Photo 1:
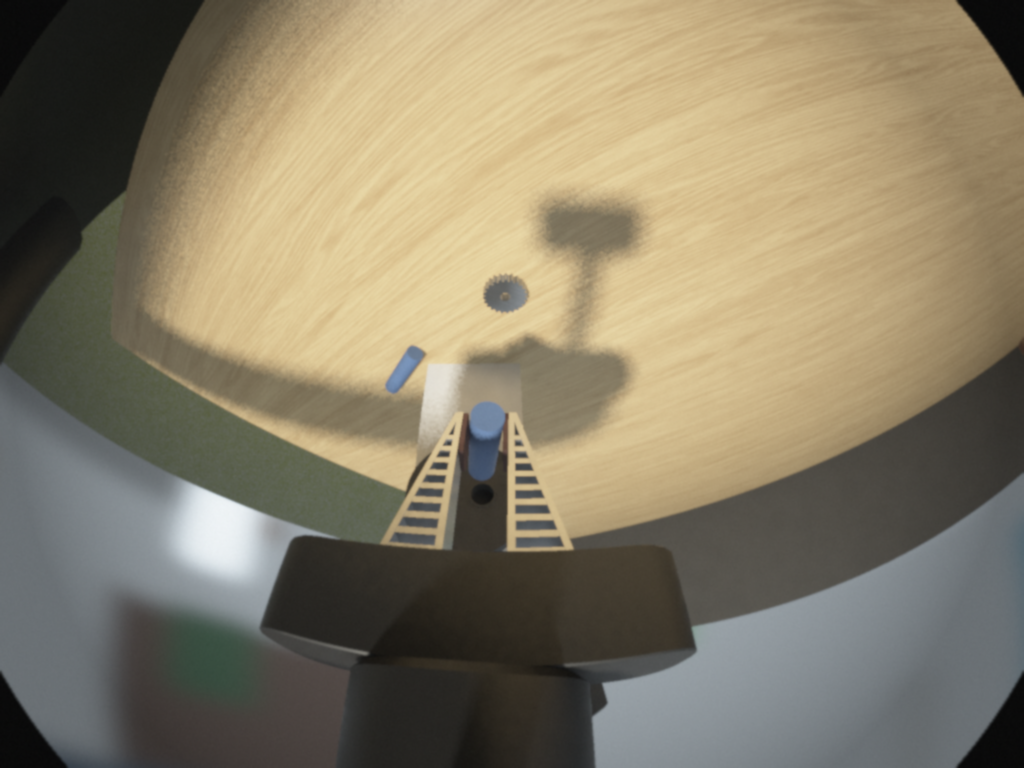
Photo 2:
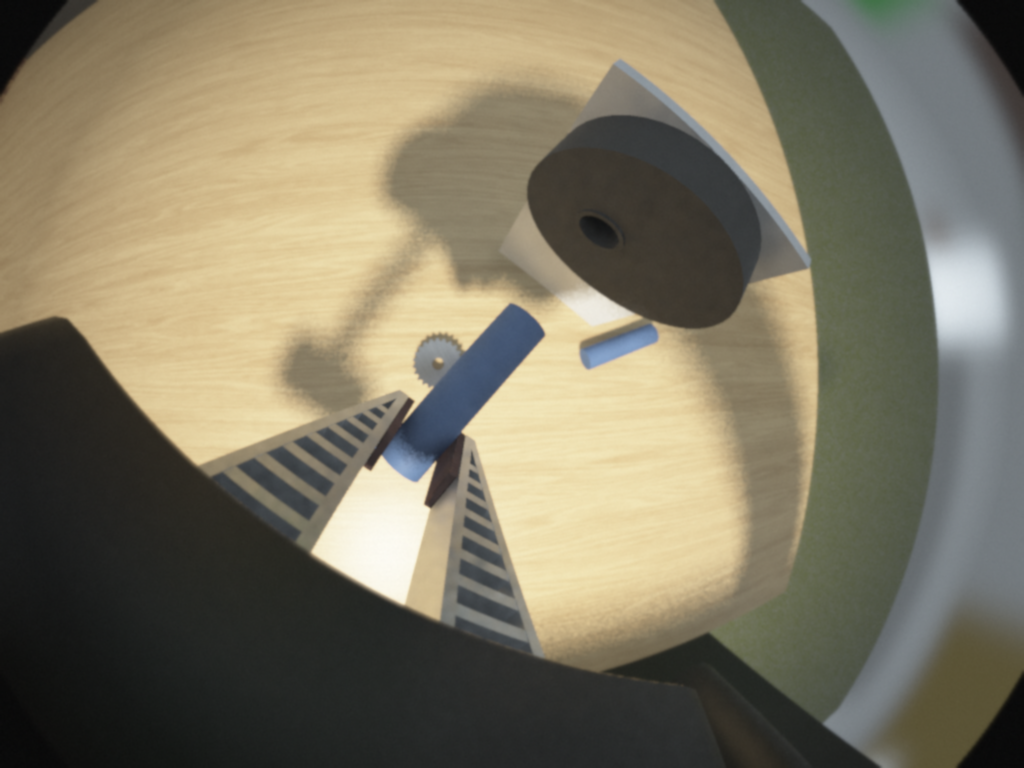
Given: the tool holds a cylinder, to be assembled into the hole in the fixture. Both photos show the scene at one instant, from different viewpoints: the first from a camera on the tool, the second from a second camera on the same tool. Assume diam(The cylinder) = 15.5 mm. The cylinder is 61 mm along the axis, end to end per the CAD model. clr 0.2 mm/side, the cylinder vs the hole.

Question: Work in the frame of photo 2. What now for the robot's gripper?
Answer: Tilt the cylinder's back end 5 deg right, pivoting on its tip. Move the cylinder 1.6 mm right and 2.3 mm toward the camera. Then push it straight in.
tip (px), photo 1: (481, 468)
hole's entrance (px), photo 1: (482, 494)
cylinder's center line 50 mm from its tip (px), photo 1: (486, 427)
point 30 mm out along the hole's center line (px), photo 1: (480, 478)
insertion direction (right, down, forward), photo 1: [-0.03, 0.59, 0.81]
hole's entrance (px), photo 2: (598, 232)
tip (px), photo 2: (526, 320)
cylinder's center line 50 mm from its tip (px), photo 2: (420, 440)
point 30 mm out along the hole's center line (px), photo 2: (551, 295)
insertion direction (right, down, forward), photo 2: [0.58, -0.81, 0.10]
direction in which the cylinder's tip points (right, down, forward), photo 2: [0.65, -0.75, 0.12]
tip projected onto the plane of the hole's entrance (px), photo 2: (592, 232)
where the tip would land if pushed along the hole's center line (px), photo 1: (484, 490)
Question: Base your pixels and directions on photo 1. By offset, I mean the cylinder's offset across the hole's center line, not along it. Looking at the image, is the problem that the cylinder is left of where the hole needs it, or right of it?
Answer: It's right of it.
